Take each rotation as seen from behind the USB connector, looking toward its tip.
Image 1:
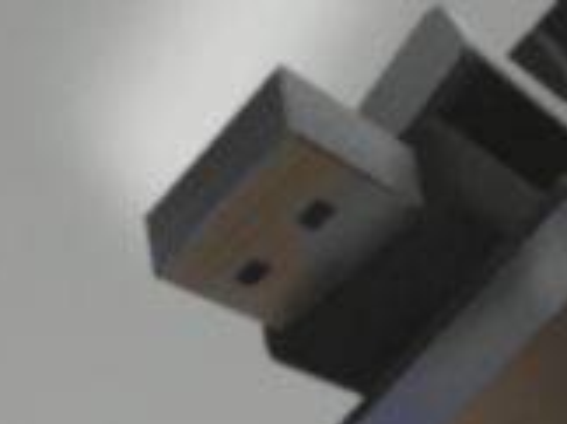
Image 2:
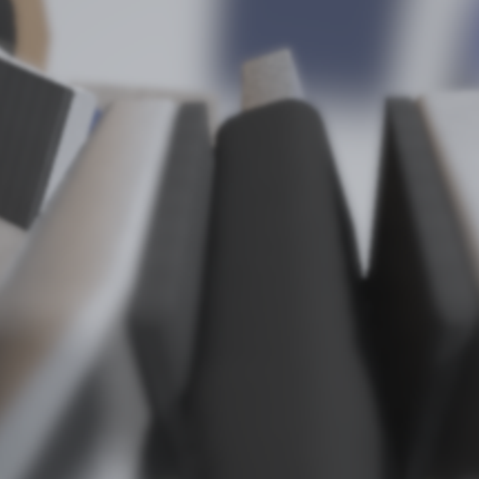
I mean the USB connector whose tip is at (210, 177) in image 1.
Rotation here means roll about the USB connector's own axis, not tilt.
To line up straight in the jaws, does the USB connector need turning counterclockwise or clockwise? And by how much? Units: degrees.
clockwise, 16 degrees
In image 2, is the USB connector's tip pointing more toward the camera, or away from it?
away
